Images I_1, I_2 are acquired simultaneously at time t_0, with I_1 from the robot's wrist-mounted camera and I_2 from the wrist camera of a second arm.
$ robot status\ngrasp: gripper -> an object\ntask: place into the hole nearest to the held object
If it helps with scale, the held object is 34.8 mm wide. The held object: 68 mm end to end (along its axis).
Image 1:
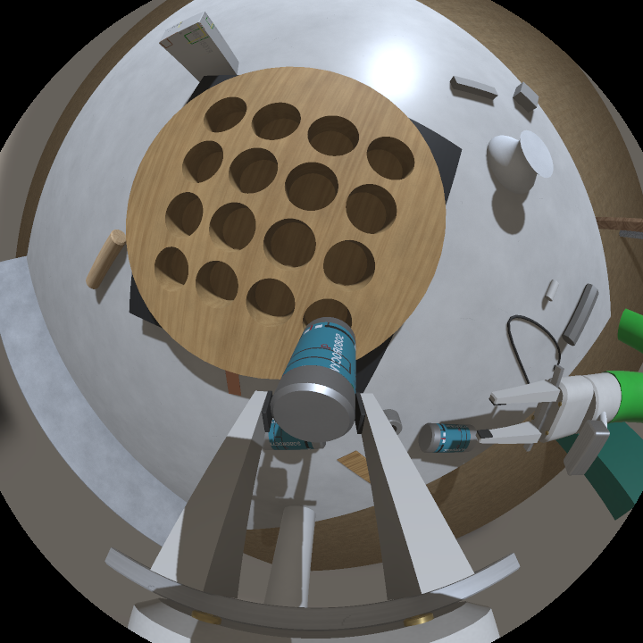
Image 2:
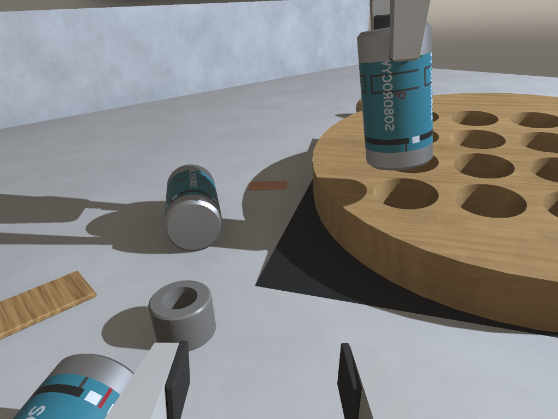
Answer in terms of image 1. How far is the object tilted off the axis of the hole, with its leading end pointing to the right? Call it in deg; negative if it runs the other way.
9
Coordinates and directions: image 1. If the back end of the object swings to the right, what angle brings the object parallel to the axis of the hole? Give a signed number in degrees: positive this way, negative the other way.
9
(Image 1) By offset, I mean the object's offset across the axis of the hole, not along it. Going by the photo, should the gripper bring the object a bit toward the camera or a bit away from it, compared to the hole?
A bit toward the camera, 5.1 mm.
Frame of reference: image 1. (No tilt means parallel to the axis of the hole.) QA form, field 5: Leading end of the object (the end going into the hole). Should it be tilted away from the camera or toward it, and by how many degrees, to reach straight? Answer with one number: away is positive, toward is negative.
3°
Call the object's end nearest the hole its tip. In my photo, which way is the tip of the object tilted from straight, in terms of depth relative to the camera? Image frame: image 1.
Toward the camera
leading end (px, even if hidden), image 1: x=328, y=340
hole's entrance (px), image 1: x=327, y=322
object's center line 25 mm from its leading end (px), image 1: x=324, y=361
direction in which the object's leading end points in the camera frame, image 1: [0.13, -0.39, 0.91]
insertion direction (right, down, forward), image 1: [-0.02, -0.32, 0.95]
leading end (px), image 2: x=398, y=161
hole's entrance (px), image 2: x=405, y=192
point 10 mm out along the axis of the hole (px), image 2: x=406, y=177
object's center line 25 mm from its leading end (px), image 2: x=396, y=115
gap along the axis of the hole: 20.5 mm
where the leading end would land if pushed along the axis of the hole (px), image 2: x=396, y=193
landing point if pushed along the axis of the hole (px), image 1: x=327, y=329
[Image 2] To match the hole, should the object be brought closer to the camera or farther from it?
Farther
